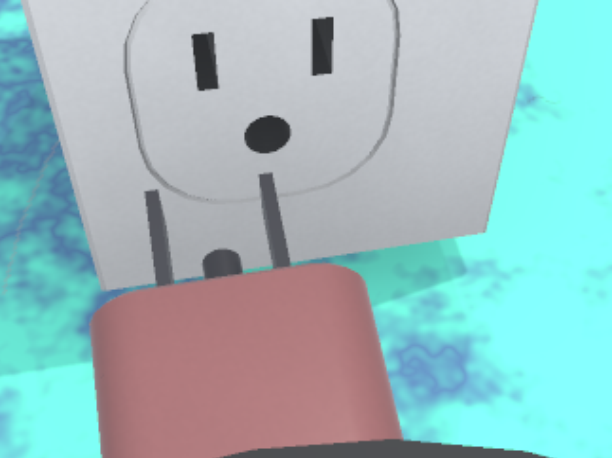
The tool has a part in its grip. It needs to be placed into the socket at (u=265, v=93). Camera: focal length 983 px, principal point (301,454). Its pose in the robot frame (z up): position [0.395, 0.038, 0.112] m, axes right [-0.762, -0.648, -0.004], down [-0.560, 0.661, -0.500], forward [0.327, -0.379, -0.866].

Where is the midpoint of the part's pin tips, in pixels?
(215,227)

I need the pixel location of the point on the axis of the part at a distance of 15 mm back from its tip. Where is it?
(233,333)

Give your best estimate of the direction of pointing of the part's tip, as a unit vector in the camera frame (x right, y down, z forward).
[-0.17, -0.89, 0.43]

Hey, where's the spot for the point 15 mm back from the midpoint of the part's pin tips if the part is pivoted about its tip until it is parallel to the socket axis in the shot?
(236,327)

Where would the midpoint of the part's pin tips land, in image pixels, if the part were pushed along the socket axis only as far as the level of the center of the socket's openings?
(207,183)

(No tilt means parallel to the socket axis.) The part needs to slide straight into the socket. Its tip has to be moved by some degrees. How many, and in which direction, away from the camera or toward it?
4 degrees, away from the camera.

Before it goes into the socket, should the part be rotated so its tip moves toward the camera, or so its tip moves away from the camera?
It should be rotated so its tip moves away from the camera.

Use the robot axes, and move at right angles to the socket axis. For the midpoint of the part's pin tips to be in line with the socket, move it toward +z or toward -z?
+z

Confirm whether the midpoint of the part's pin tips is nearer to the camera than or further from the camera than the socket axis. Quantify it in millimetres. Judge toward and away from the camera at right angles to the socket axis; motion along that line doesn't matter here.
11 mm further

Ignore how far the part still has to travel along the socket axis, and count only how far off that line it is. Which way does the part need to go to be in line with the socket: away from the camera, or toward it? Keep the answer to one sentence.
It needs to go toward the camera.

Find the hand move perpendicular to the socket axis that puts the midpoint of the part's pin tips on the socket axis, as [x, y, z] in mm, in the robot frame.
[-4.8, -6.0, 12.1]

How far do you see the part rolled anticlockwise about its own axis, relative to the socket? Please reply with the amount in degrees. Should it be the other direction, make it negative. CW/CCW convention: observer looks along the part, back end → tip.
2

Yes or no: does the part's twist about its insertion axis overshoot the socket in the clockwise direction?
No

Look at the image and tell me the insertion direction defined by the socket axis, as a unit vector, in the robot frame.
[0.78, -0.62, 0.00]
